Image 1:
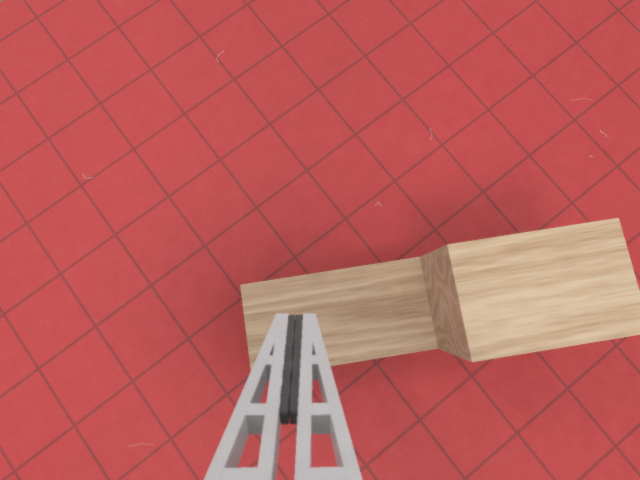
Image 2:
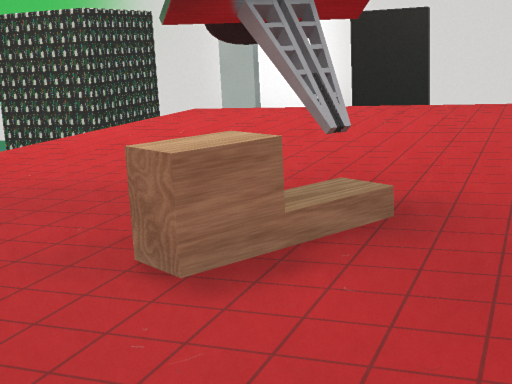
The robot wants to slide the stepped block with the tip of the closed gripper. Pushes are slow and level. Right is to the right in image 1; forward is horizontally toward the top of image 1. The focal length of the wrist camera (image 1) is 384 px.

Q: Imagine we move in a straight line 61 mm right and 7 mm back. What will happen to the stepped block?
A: It slides, and turns counterclockwise by about 10° (seen from above).

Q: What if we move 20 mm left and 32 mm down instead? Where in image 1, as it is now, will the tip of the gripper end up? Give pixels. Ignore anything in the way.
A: (251, 315)

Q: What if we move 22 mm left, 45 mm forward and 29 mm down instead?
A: (247, 202)

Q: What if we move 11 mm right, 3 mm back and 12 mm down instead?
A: (331, 327)

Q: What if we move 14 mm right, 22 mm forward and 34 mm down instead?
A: (336, 261)
